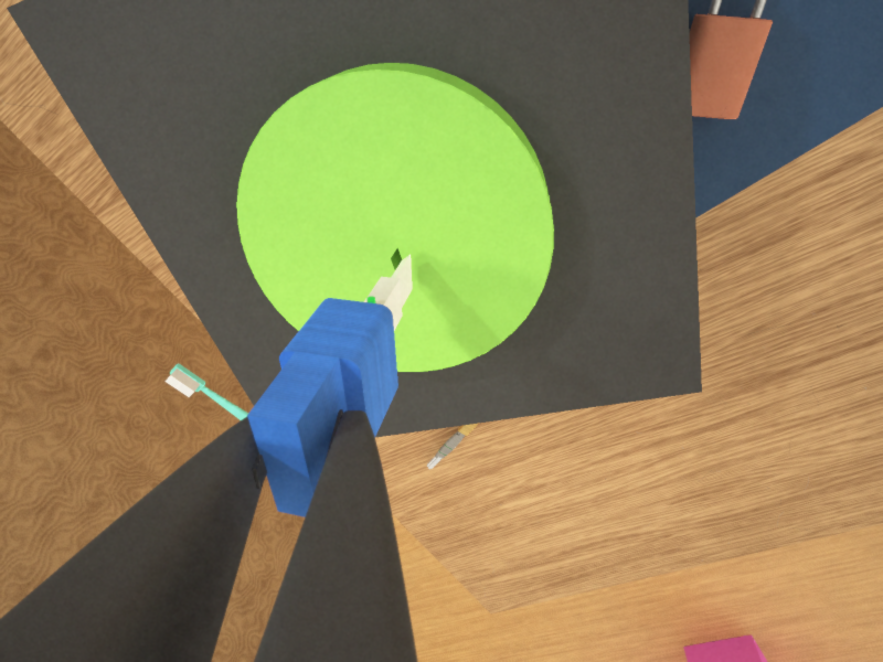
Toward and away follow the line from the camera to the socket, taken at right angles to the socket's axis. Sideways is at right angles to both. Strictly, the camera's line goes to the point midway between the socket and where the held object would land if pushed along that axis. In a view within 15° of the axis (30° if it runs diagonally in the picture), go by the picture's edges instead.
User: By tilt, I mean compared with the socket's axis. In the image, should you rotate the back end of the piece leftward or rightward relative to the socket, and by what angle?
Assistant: Rightward, 6°

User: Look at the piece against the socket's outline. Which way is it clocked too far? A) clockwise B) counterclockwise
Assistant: A

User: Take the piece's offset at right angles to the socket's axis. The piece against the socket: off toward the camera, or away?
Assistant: toward the camera

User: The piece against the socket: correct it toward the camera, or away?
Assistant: away

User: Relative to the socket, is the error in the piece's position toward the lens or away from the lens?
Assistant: Toward the lens

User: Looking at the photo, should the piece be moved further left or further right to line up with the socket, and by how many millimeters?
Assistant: Further left, 2.8 mm

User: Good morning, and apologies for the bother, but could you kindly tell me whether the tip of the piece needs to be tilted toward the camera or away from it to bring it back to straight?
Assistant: Away

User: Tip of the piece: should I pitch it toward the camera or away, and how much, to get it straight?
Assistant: Away, 5°
